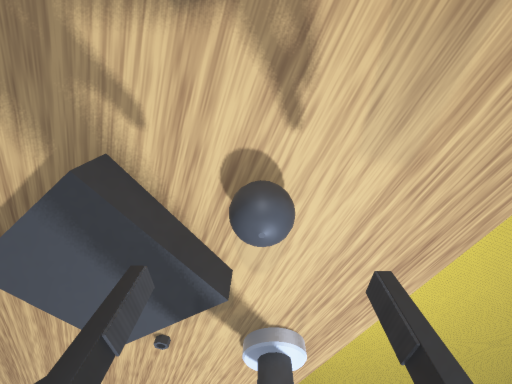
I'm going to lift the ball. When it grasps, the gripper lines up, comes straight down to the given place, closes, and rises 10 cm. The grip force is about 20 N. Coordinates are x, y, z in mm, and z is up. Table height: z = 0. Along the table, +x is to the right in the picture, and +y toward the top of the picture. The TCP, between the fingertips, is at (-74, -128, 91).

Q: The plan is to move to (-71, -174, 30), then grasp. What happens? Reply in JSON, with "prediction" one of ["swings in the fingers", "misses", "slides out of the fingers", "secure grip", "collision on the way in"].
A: {"prediction": "misses"}

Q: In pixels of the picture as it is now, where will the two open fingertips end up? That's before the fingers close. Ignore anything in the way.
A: (203, 249) and (322, 252)
